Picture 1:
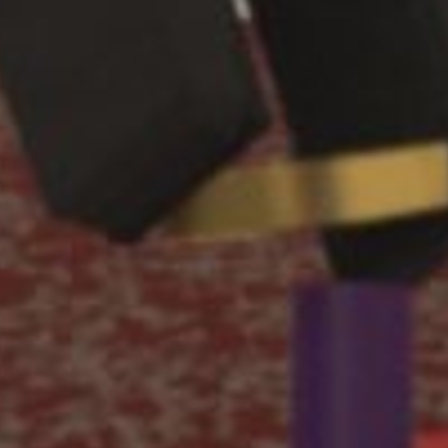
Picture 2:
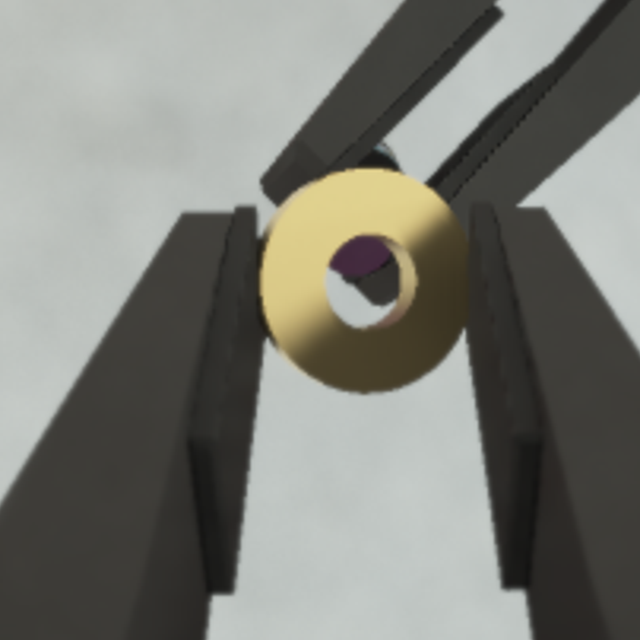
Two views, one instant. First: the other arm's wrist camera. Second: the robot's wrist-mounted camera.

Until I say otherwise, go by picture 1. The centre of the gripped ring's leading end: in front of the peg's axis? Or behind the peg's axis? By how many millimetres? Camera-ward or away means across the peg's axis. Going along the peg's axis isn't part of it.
2 mm behind
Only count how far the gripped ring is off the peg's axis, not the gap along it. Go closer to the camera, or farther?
Closer.
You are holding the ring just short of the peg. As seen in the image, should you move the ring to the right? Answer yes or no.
Yes
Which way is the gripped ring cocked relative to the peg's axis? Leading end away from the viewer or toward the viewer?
away
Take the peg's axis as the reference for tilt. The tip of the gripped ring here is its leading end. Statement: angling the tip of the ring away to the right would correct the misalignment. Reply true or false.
false
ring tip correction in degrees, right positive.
-8
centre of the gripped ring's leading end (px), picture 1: (309, 220)
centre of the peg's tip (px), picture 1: (352, 295)
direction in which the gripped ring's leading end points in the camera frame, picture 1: [0.14, 0.98, 0.17]
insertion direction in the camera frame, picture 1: [0.00, 0.99, -0.15]
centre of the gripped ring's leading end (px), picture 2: (357, 280)
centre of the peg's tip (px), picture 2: (353, 234)
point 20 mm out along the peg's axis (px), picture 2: (351, 259)
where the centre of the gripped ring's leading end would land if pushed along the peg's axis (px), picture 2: (358, 271)
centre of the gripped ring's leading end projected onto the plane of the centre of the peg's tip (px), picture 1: (308, 302)
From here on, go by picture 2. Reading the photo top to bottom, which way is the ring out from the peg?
Toward the bottom
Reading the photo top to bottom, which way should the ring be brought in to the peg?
Toward the top
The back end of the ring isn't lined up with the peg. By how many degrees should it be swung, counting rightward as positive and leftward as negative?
-19°
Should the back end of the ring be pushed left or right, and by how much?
Left, 19°
